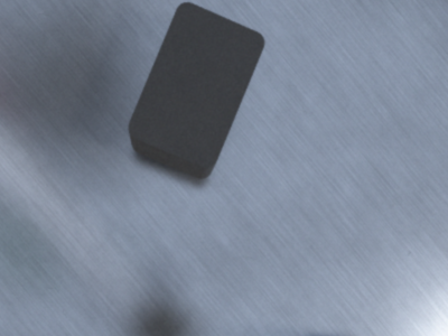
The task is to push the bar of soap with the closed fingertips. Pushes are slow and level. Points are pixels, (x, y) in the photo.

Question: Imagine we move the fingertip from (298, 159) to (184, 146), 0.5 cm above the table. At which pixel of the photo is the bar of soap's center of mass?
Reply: (195, 95)

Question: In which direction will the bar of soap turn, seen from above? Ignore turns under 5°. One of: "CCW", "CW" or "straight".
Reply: CW
